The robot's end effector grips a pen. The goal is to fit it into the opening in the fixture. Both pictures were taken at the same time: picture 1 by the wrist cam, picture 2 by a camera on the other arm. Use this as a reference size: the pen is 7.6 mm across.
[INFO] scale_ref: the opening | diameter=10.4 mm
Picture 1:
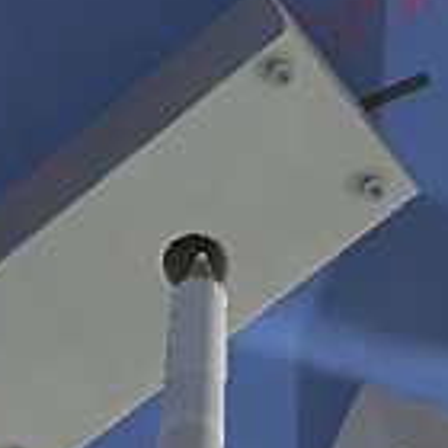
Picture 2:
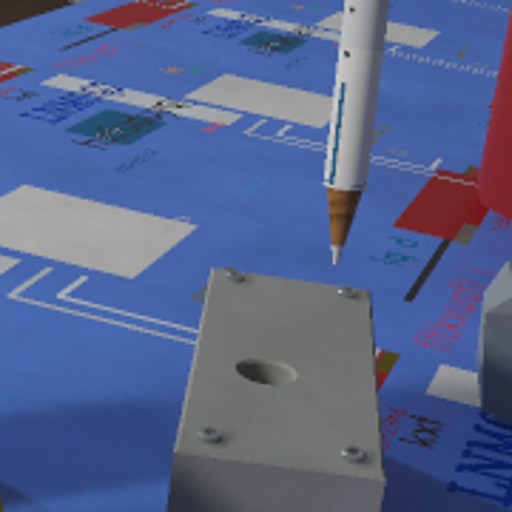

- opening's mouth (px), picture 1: (193, 264)
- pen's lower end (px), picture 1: (201, 254)
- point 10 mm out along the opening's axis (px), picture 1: (197, 287)
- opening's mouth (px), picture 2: (266, 371)
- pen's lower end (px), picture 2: (335, 264)
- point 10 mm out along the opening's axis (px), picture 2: (274, 322)
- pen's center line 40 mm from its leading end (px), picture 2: (363, 35)
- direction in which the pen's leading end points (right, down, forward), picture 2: [-0.12, 0.96, 0.27]
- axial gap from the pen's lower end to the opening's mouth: 25.7 mm
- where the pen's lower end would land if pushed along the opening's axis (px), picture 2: (314, 393)
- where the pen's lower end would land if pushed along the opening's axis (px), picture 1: (191, 198)
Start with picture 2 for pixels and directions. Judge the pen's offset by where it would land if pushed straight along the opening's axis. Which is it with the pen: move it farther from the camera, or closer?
Move it farther from the camera, 6.5 mm.
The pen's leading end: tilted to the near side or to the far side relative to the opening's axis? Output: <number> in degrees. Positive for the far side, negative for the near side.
-8.1
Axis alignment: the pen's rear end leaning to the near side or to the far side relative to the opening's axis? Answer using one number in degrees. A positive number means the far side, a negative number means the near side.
8.1
